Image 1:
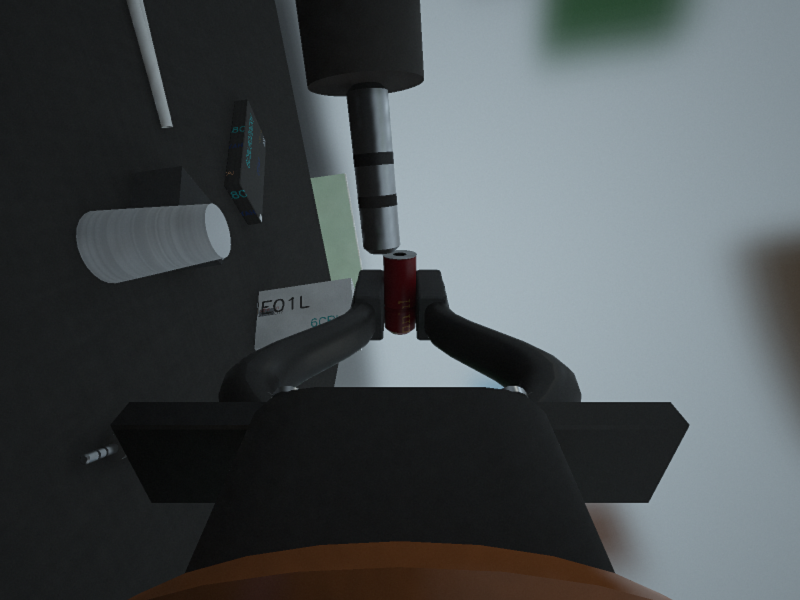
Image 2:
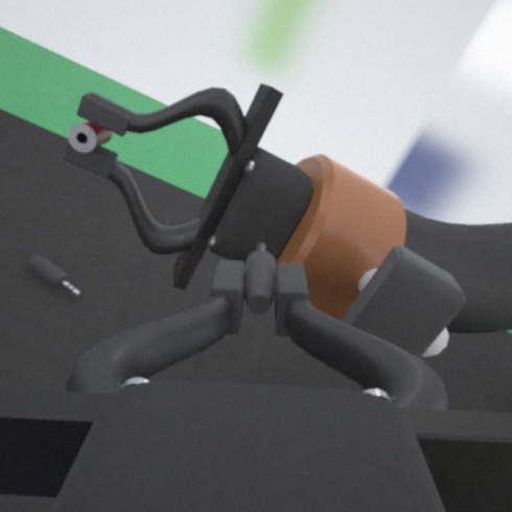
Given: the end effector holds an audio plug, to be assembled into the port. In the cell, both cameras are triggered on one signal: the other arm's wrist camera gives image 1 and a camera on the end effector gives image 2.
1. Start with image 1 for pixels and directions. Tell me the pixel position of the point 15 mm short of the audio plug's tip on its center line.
[365, 71]
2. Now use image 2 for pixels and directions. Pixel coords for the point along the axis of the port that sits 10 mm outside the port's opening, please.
[72, 141]
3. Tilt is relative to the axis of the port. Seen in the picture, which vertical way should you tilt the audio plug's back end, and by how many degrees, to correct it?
Up, 2°
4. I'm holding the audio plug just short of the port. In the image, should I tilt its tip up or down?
Down
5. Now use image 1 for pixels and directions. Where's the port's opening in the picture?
[399, 254]
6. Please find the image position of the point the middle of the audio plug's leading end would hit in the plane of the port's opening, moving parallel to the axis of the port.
[386, 422]
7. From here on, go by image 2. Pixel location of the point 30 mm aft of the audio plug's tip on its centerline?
[259, 288]
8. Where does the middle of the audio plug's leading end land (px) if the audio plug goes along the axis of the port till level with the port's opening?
[257, 228]
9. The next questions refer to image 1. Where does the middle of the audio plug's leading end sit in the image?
[382, 251]
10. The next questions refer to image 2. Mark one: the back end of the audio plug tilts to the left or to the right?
left
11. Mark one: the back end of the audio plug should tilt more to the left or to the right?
right
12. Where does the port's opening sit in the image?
[82, 138]
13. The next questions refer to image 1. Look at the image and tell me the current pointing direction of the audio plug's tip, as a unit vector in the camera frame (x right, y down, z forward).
[0.08, 0.94, 0.32]
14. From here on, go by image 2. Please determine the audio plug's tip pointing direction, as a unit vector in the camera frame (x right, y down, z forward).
[0.04, -0.47, 0.88]
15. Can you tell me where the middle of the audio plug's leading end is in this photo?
[261, 246]
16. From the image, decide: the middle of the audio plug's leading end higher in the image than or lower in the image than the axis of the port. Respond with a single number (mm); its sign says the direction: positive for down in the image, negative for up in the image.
+34.4
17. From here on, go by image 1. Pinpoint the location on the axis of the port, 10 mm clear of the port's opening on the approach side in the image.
[399, 219]
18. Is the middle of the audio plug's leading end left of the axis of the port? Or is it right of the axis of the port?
left
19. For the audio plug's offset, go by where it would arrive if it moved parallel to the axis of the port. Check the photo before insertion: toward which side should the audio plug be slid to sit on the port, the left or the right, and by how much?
The right, 2.5 mm
